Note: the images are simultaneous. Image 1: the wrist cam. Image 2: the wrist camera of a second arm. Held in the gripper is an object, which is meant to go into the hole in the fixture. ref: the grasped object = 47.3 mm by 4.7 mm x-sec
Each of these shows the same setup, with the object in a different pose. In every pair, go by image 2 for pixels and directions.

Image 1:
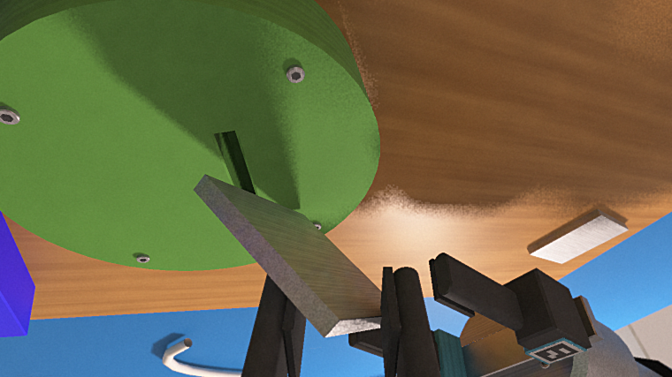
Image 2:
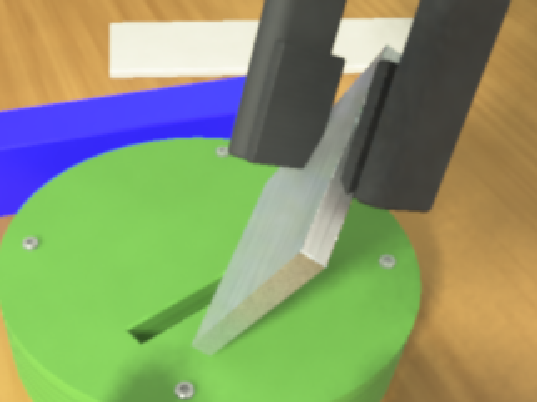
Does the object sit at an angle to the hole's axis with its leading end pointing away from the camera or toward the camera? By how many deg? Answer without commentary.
away, 21°

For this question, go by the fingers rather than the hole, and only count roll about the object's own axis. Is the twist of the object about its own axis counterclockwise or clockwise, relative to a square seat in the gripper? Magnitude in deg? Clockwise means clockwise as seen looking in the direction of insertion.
counterclockwise, 31°

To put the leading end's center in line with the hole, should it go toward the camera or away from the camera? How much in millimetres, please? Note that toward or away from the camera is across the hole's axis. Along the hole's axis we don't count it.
away, 0.1 mm

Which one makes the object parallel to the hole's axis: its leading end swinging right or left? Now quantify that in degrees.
right, 21°

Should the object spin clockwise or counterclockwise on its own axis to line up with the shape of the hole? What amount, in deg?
clockwise, 31°
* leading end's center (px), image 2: (239, 265)

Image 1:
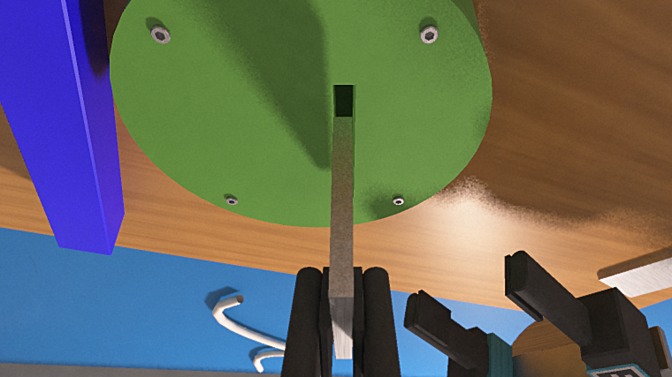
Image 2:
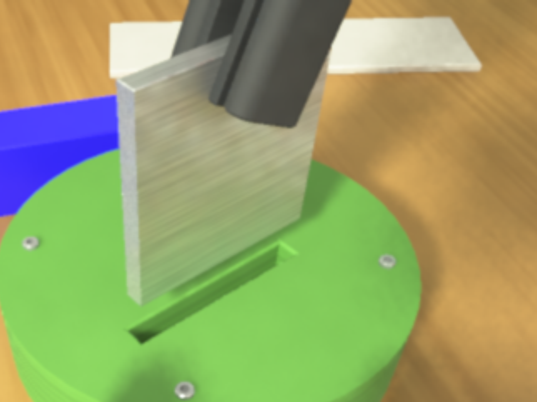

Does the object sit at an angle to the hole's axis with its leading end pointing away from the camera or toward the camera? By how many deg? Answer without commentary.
0°

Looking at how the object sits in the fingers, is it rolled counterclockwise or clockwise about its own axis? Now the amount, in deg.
0°

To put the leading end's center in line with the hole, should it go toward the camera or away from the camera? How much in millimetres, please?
0.0 mm

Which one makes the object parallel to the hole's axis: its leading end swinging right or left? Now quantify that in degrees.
0°

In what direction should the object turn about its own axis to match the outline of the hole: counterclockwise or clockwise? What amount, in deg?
0°
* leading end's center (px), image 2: (218, 255)
